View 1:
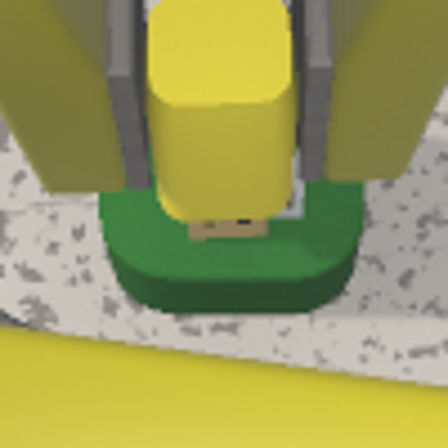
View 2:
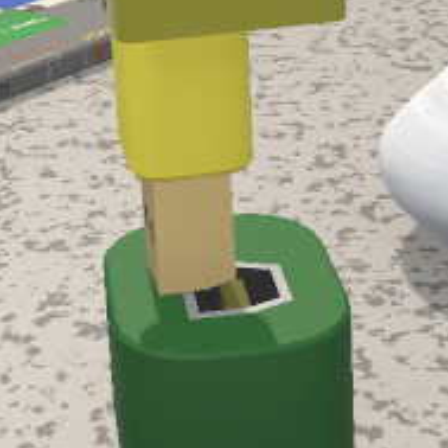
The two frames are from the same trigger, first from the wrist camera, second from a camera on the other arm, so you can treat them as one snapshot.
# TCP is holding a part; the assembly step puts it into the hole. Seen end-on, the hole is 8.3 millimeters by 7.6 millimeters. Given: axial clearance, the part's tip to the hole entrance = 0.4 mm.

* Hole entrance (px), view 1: (255, 174)
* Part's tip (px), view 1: (226, 205)
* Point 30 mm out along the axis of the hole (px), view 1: (255, 69)
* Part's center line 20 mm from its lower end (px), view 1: (223, 141)
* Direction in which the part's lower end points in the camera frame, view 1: [-0.06, 0.20, 0.98]
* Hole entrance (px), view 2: (234, 287)
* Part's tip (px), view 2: (191, 273)
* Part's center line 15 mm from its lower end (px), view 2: (182, 122)
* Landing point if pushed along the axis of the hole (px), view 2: (191, 277)
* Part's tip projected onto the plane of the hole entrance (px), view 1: (226, 206)
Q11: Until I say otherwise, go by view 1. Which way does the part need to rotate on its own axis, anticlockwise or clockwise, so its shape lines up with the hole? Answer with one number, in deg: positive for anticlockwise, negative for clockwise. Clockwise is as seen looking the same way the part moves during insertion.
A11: -4
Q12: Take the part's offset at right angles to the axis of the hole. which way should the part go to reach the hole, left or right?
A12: right
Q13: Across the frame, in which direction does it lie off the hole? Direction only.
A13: left
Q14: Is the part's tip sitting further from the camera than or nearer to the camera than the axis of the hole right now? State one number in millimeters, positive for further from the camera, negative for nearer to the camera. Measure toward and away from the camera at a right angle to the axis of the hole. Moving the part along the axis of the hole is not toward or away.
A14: -3
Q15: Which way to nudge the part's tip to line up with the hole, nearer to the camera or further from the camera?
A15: Further
